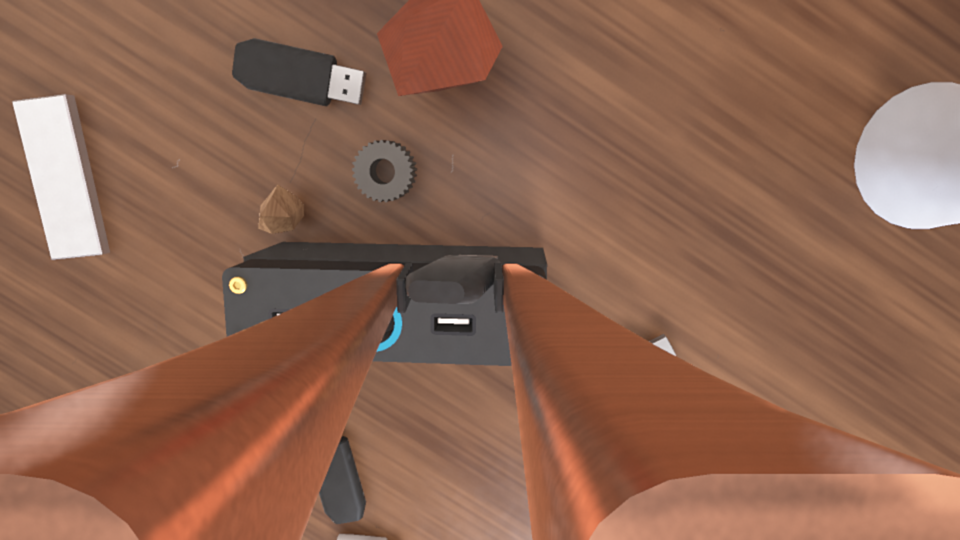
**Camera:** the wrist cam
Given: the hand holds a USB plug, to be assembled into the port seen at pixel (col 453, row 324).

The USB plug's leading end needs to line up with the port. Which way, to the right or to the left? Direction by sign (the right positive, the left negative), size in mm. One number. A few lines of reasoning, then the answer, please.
Tip at (478, 262), port at (453, 324)
Gap along the axis ≈ 3.1 mm
Pushed straight in, it lands at (478, 260)
Its miss has a component of 25.9 px to the right
Scale that way ≈ 3.19 px/mm
Offset = 25.9 / 3.19 = 8.1 mm
So: -8.1
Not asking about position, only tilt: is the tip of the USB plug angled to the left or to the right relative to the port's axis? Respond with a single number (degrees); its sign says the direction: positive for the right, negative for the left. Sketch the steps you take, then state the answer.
Tip at (478, 262)
30 mm back along its center line: (455, 278)
If it were straight, that would be at (470, 284)
The difference has a component of 14.8 px to the left
At about 3.92 px/mm, that's 14.8 / 3.92 = 3.8 mm
Its rear end leans asin(3.8 / 30) = 7° that way, so its tip points to the right
So: 7
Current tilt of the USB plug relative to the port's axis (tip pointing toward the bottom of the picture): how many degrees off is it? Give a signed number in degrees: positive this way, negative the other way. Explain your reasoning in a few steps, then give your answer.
Tip at (478, 262)
30 mm back along its center line: (455, 278)
If it were straight, that would be at (470, 284)
The difference has a component of 5.2 px toward the top of the picture
At about 3.85 px/mm, that's 5.2 / 3.85 = 1.4 mm
Its rear end leans asin(1.4 / 30) = 3° that way, so its tip points toward the bottom of the picture
So: 3
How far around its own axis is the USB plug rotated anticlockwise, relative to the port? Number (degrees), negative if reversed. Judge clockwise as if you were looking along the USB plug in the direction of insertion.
1
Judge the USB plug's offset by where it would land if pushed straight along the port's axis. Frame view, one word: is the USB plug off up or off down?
up
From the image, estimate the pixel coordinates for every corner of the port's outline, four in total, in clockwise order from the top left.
(433, 316), (472, 317), (472, 332), (433, 331)
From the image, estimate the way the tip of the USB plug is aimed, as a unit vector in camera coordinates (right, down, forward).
[0.19, -0.15, 0.97]
